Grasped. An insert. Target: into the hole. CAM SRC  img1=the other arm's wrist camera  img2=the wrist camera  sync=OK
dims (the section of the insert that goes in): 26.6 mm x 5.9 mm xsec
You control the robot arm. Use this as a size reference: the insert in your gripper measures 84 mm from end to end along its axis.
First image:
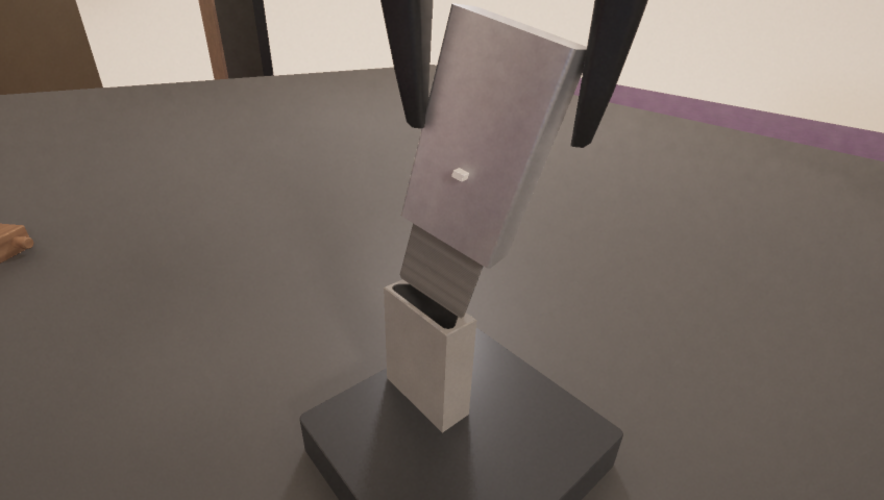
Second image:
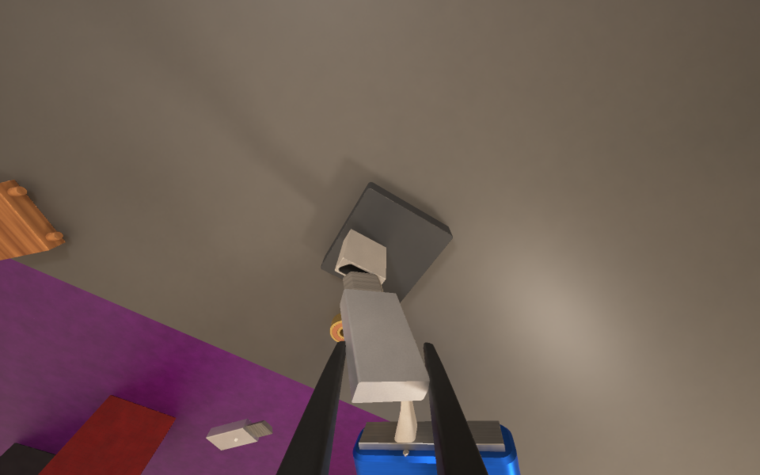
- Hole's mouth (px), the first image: [428, 302]
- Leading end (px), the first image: [434, 294]
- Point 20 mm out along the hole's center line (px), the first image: [429, 250]
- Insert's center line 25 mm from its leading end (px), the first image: [454, 232]
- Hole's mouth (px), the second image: [360, 275]
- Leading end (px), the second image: [362, 276]
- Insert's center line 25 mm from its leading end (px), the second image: [368, 300]
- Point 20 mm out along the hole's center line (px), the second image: [357, 294]
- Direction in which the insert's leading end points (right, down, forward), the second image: [-0.22, -0.44, 0.87]
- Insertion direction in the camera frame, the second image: [0.02, -0.45, 0.89]
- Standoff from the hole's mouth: 3 mm
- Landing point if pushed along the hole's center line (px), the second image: [362, 273]
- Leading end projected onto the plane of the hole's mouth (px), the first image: [434, 301]
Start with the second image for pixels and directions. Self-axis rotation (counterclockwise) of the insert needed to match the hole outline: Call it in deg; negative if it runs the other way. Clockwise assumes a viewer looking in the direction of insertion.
-15
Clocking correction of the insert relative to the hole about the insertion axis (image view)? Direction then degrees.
CW 15 deg
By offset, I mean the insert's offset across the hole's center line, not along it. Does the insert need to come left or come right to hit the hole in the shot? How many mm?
Left, 2 mm
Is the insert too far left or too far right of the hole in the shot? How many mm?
Right, 2 mm
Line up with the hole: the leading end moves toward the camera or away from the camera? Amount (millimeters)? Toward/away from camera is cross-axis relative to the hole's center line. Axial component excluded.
2 mm away
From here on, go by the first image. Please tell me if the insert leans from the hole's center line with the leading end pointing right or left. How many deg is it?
13° left
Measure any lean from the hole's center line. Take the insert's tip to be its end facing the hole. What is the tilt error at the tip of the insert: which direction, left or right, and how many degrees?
Left, 13°
